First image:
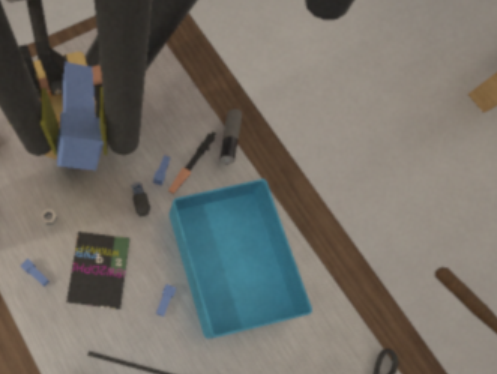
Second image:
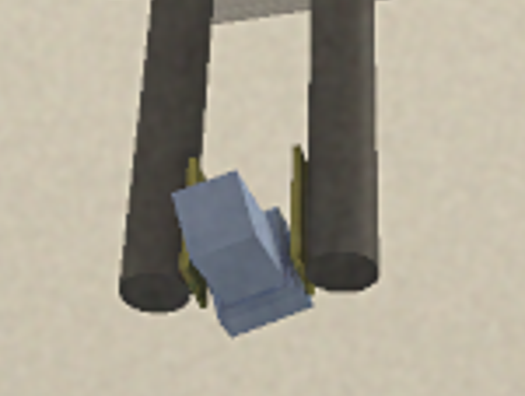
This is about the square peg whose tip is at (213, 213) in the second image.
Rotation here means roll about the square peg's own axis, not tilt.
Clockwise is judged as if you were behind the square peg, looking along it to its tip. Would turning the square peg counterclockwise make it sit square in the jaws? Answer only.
Yes
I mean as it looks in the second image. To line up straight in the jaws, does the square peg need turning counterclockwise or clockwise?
Clockwise
